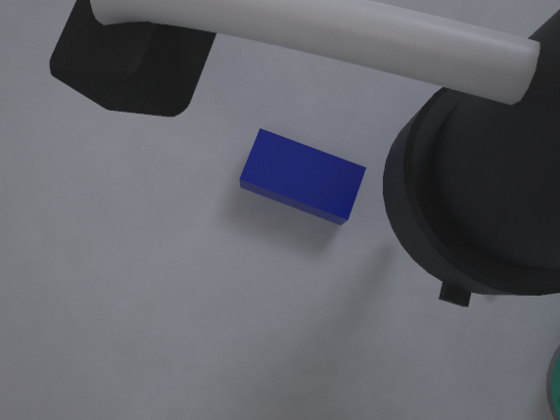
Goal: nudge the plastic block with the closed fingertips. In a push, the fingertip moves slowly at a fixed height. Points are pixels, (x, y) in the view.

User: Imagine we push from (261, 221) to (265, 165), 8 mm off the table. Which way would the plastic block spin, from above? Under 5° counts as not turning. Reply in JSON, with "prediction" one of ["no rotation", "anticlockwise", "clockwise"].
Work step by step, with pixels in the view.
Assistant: In the view, it goes mostly up.
The center of mass is at (301, 177).
The push's line passes left of the center of mass.
Pushing up, left of the center of mass, turns it clockwise.
Answer: {"prediction": "clockwise"}
